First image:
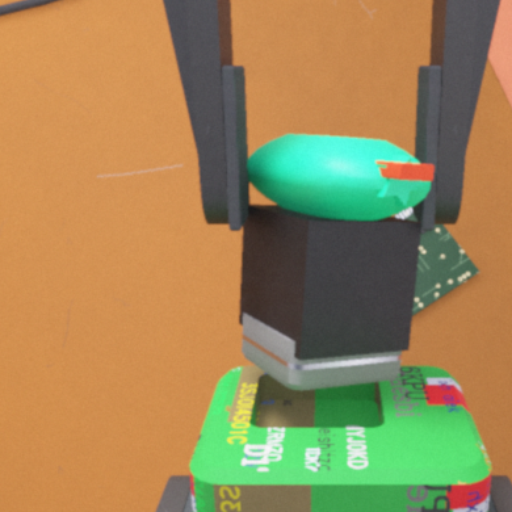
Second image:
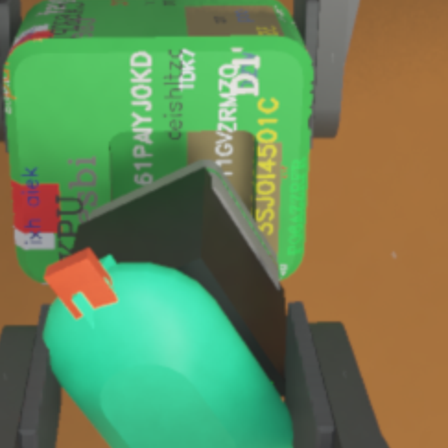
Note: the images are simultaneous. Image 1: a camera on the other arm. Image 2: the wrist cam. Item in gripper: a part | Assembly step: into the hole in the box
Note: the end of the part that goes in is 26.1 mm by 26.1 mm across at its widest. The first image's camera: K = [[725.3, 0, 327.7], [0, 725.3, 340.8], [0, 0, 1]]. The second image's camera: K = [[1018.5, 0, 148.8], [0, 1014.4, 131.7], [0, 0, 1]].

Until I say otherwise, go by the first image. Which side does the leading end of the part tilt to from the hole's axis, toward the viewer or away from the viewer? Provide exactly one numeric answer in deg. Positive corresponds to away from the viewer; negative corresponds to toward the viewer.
-6

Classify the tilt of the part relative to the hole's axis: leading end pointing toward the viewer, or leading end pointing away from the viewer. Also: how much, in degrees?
toward, 6°

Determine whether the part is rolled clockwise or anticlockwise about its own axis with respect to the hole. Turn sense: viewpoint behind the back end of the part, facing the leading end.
anticlockwise
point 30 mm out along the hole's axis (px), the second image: (189, 284)
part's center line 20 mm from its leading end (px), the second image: (178, 306)

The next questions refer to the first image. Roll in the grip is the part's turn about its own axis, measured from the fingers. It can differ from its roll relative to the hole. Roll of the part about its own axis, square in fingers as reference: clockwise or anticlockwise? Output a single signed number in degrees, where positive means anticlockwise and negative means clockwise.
30
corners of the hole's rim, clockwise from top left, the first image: (259, 372), (377, 372), (386, 427), (247, 427)
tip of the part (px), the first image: (318, 366)
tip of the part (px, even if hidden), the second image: (183, 236)

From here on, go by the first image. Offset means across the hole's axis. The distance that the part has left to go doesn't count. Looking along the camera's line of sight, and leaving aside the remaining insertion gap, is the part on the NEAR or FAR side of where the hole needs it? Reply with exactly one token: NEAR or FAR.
FAR

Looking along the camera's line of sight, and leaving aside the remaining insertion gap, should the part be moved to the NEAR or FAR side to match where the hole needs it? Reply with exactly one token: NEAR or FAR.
NEAR
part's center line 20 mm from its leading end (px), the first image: (325, 273)
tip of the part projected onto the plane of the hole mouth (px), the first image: (318, 387)

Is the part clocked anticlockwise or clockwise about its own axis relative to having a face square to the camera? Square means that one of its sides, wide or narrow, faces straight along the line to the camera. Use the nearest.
anticlockwise
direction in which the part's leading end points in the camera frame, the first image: [-0.07, 0.96, 0.26]

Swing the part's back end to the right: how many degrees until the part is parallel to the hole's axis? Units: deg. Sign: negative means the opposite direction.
-4

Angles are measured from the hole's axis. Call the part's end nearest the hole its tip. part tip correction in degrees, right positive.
4
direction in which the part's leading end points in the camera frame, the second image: [0.07, -0.48, 0.88]
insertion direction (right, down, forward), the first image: [0.00, 0.93, 0.36]
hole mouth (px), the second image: (183, 198)
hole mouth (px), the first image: (317, 398)
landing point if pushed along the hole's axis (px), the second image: (183, 223)
